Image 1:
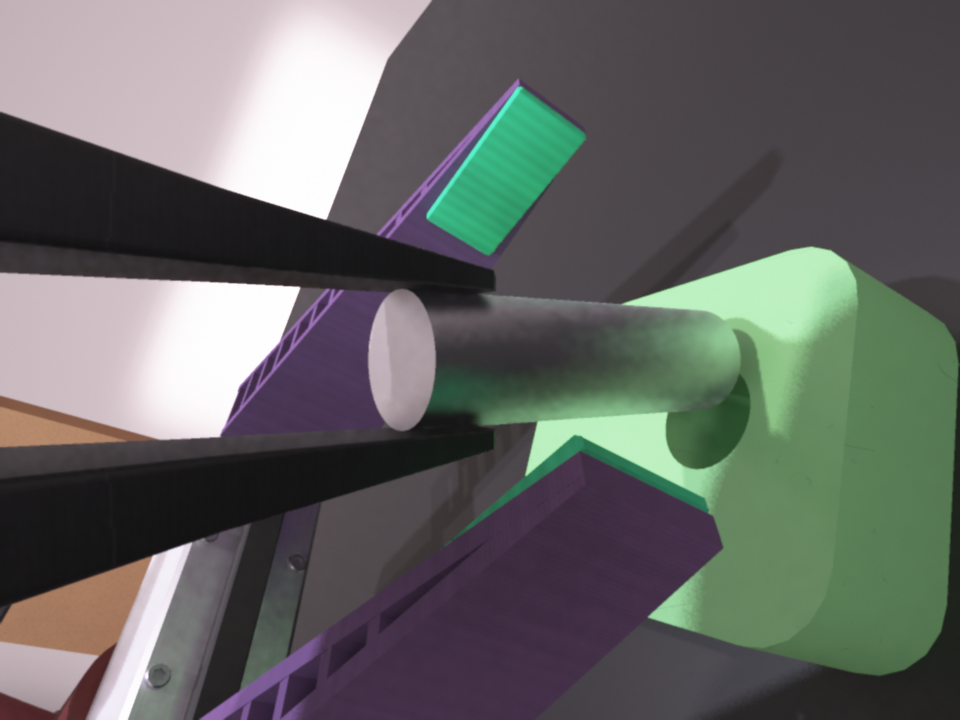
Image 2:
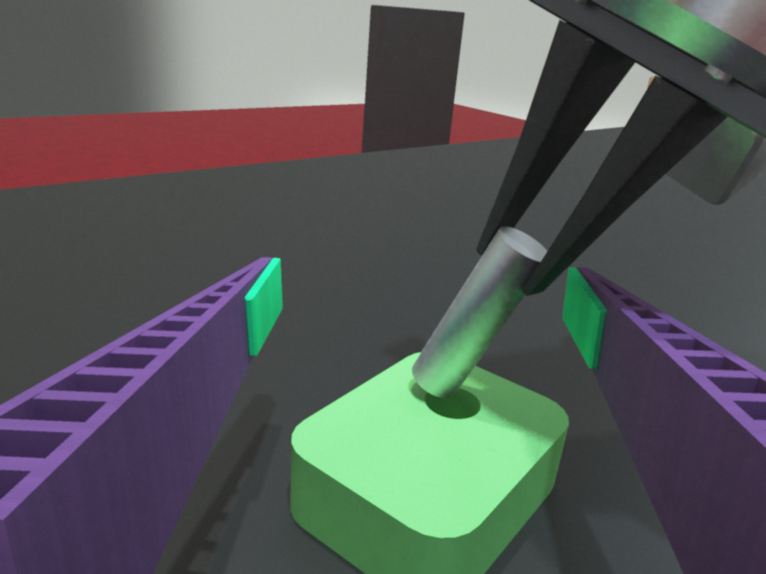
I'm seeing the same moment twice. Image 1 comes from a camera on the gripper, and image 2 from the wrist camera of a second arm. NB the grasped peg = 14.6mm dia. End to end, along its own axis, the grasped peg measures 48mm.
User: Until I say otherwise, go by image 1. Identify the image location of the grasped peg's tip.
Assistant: (695,359)

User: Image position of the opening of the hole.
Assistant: (705,416)

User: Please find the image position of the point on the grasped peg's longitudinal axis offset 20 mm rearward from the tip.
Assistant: (596,359)

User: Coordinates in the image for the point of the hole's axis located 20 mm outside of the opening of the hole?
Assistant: (598,370)

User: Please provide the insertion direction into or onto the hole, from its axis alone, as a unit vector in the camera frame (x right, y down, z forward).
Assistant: [0.85, 0.34, 0.40]

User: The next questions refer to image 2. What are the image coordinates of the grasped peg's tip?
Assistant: (434,378)

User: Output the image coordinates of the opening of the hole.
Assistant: (452,402)

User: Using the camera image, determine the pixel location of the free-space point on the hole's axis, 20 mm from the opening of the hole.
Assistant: (461,340)

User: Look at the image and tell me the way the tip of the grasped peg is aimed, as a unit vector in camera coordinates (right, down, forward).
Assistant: [-0.42, 0.76, 0.49]

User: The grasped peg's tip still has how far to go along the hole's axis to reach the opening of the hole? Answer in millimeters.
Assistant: 4.1 mm

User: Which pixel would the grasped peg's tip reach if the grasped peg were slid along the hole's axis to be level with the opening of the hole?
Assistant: (432,390)

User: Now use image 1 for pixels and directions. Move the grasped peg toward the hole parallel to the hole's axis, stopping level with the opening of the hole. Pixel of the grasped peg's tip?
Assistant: (715,369)

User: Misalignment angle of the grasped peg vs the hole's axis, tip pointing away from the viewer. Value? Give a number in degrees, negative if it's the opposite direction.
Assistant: 15

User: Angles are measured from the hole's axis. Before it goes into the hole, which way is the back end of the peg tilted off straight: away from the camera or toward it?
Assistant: The back end is tilted 15° toward the camera.

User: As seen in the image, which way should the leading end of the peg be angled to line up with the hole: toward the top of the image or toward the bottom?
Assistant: bottom

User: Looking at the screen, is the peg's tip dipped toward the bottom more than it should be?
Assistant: No

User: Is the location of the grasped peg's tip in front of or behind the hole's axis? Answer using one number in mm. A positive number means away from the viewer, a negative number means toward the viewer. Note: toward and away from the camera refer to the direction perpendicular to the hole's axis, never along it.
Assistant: 2.3

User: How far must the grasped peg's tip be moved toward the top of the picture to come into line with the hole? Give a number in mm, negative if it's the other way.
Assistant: -6.9

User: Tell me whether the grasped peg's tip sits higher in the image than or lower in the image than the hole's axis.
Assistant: Higher

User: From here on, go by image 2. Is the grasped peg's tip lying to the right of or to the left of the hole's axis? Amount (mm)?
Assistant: 6.0 mm left

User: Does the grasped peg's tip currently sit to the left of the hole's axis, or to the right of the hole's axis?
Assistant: Left

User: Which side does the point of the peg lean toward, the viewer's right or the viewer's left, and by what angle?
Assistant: The viewer's left, 22°
